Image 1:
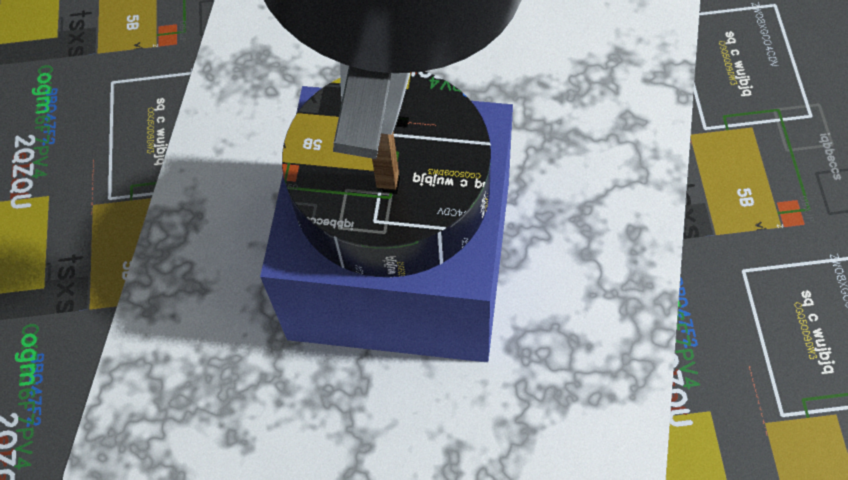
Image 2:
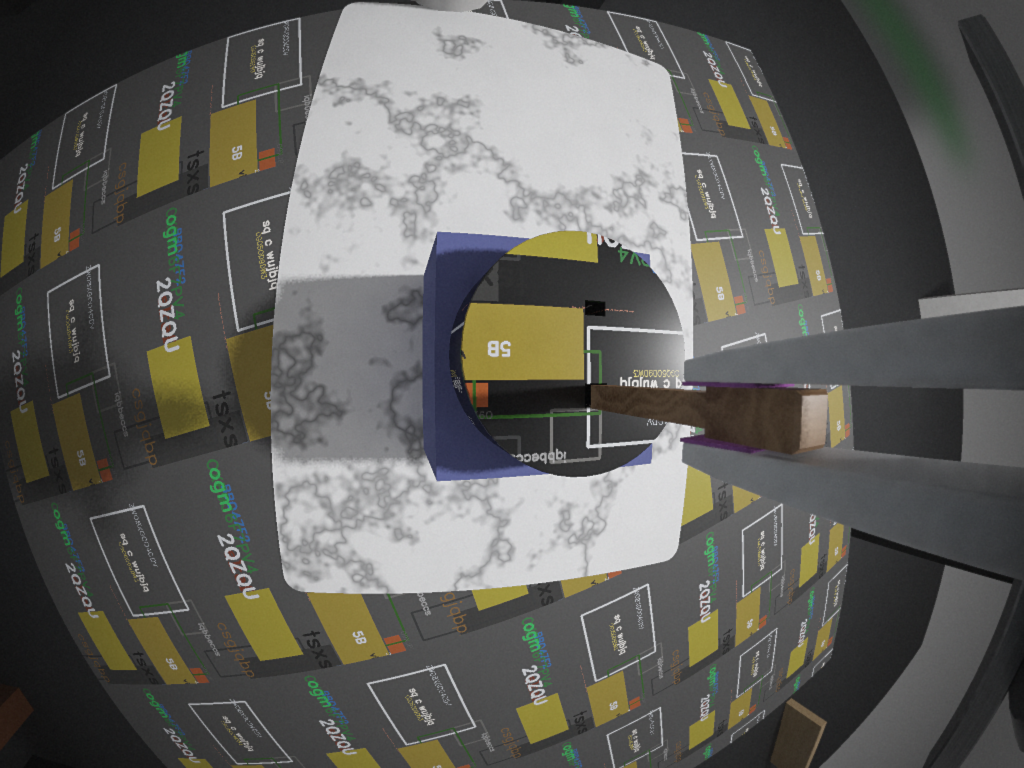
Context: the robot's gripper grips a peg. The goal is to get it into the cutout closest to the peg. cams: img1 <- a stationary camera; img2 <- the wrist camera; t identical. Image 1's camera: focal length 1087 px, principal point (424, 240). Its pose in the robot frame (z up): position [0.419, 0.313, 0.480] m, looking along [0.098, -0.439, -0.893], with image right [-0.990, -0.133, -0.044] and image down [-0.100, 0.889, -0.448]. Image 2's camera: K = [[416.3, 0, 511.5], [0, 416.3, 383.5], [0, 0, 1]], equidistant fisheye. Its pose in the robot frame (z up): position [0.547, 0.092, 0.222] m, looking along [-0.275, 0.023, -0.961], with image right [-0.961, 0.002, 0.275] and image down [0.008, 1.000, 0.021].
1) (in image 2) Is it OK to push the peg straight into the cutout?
Yes. It's lined up and straight, so slide it straight in.

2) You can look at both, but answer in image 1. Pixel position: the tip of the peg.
(387, 180)

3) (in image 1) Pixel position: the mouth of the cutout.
(388, 184)

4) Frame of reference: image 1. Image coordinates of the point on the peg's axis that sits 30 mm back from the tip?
(381, 141)

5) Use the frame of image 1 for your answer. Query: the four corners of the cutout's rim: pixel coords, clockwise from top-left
(379, 174), (399, 176), (396, 193), (376, 191)

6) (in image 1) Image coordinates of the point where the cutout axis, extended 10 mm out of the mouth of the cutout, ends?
(386, 171)

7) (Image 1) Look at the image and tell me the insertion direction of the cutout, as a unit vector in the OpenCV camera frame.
[0.04, 0.45, 0.89]

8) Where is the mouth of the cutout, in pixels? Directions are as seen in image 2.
(596, 395)

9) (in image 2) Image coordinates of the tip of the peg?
(600, 396)

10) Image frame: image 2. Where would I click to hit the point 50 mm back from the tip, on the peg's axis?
(698, 407)

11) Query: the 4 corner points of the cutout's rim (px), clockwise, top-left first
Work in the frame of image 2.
(585, 384), (606, 383), (606, 407), (585, 407)

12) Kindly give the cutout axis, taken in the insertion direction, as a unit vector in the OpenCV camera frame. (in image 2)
[-0.28, -0.02, 0.96]

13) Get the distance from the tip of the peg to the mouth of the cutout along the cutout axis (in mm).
3 mm

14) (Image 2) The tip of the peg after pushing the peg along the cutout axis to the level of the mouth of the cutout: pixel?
(596, 396)

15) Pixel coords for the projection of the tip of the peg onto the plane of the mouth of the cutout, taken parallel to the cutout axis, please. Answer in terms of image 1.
(388, 184)
